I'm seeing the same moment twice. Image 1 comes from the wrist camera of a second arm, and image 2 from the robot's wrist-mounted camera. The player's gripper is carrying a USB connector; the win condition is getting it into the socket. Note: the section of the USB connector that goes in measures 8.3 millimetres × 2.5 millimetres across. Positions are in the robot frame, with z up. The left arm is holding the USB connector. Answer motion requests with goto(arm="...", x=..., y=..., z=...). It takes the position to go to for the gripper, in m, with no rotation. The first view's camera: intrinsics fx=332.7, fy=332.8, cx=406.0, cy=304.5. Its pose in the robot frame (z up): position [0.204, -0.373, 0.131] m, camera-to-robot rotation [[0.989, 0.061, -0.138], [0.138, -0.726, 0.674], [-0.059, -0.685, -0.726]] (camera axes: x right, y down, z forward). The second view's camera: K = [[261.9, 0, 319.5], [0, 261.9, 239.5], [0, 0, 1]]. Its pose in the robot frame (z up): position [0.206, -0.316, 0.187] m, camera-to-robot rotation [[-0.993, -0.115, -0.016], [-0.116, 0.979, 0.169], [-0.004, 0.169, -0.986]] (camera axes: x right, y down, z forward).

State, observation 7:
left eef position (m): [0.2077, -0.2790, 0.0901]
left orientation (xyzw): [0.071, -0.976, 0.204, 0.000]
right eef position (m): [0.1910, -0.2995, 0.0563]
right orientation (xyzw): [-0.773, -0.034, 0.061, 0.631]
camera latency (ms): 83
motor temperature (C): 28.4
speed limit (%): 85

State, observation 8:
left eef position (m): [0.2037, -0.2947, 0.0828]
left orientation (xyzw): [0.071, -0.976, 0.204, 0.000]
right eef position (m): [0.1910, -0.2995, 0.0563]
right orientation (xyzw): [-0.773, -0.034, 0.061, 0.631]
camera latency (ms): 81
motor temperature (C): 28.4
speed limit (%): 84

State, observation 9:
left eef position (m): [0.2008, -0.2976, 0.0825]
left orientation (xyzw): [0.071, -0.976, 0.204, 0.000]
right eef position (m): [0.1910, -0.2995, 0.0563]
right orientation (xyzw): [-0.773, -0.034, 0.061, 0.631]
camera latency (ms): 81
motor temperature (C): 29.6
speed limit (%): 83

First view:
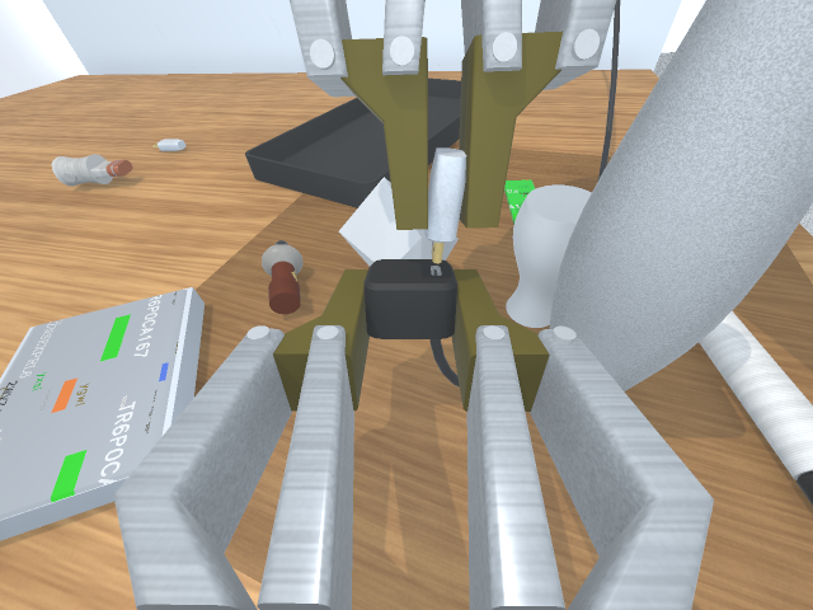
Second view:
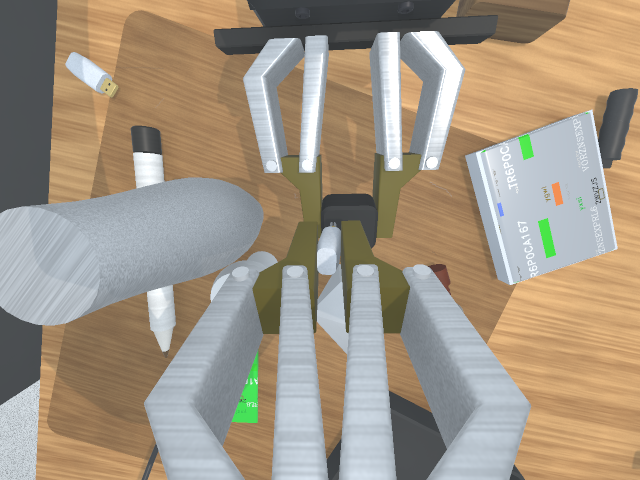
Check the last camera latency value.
81 ms
